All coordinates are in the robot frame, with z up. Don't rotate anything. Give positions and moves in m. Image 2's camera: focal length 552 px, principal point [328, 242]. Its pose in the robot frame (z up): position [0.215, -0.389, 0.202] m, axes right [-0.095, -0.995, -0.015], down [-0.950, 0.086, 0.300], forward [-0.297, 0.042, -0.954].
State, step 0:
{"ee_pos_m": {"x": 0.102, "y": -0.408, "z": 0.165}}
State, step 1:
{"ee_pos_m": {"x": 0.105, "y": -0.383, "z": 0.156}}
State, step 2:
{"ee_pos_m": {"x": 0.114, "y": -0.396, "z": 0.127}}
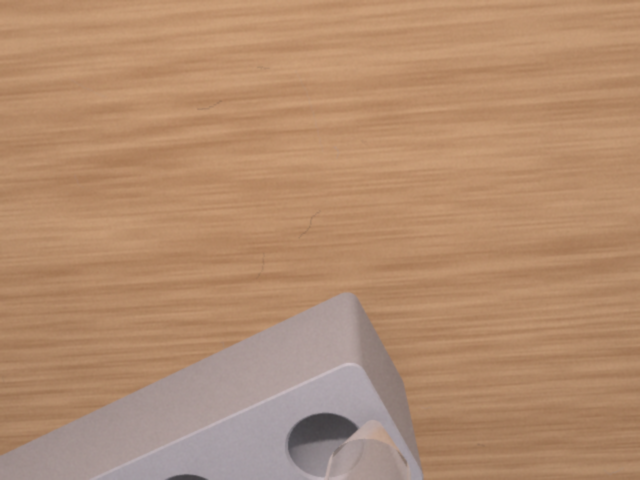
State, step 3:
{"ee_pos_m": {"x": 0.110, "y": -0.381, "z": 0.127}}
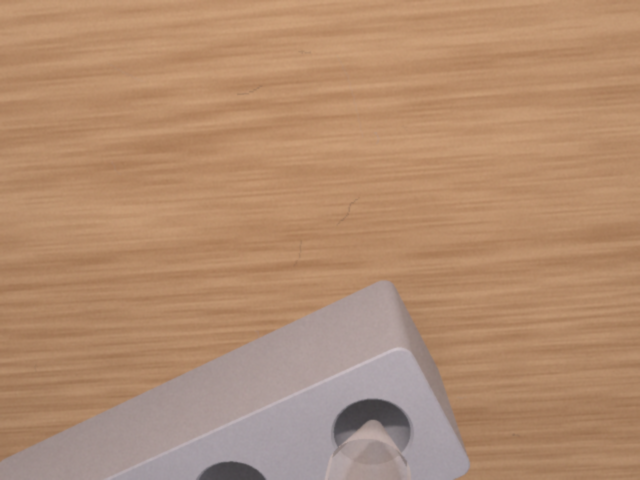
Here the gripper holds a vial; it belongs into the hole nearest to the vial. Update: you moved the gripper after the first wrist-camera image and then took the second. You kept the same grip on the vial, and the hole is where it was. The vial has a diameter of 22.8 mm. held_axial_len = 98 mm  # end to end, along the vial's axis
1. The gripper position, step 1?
{"x": 0.105, "y": -0.383, "z": 0.156}
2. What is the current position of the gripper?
{"x": 0.110, "y": -0.381, "z": 0.127}
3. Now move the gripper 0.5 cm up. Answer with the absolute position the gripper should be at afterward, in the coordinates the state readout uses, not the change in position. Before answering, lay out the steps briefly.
Now at {"x": 0.110, "y": -0.381, "z": 0.127}
Move by {"x": 0.000, "y": 0.000, "z": 0.005}
x: 0.110 + 0.000 = 0.110
y: -0.381 + 0.000 = -0.381
z: 0.127 + 0.005 = 0.132
Answer: {"x": 0.110, "y": -0.381, "z": 0.132}
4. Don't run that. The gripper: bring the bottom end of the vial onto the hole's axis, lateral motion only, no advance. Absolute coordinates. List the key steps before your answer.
Now at {"x": 0.110, "y": -0.381, "z": 0.127}
Move by {"x": -0.004, "y": 0.001, "z": 0.000}
x: 0.110 - 0.004 = 0.106
y: -0.381 + 0.001 = -0.380
z: 0.127 + 0.000 = 0.127
Answer: {"x": 0.106, "y": -0.380, "z": 0.127}
